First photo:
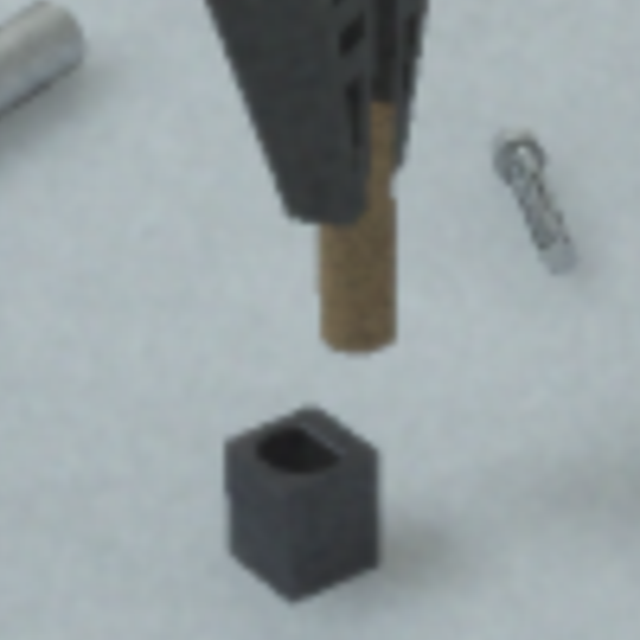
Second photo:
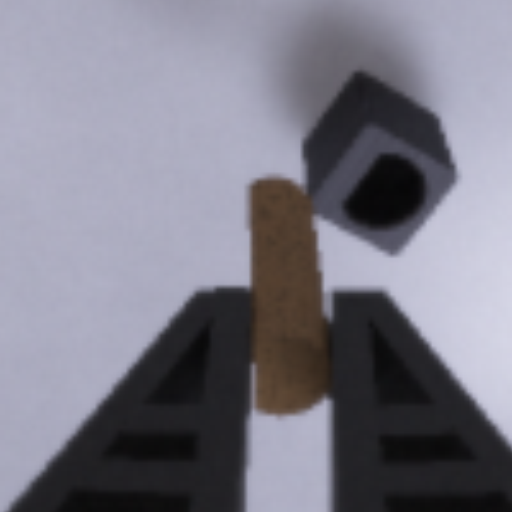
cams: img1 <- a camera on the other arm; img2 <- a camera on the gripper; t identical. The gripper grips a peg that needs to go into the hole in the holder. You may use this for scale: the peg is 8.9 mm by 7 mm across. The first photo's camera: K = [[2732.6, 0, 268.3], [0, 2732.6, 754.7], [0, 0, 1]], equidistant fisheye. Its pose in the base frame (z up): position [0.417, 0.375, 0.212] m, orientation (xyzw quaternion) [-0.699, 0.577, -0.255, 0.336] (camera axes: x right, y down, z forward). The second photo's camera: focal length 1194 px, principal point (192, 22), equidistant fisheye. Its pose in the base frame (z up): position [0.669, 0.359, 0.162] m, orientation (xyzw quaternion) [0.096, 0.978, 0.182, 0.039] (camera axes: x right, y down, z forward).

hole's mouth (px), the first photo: (301, 447)
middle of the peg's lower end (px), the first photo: (359, 334)
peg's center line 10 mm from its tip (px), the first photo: (356, 258)
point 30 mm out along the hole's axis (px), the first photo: (294, 212)
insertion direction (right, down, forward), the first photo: [0.03, 0.76, 0.64]
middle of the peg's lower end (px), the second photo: (272, 212)
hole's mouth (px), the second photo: (383, 192)
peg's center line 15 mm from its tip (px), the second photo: (277, 291)
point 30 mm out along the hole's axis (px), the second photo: (414, 349)
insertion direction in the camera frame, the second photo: [0.04, -0.36, 0.93]
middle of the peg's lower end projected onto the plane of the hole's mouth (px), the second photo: (271, 177)
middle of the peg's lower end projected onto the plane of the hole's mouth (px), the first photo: (360, 392)
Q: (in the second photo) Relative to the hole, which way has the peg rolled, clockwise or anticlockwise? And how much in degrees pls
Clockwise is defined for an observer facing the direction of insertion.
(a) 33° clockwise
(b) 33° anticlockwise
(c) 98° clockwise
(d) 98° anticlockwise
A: b
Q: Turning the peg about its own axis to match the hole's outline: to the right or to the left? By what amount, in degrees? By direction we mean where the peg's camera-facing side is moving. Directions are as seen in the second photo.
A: 33° right
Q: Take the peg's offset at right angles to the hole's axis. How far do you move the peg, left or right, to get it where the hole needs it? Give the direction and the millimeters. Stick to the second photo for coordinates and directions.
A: 12 mm right
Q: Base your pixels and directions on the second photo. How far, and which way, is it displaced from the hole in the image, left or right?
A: 12 mm left
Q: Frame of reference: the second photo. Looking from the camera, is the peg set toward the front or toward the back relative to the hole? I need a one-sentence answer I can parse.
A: It is set toward the front.
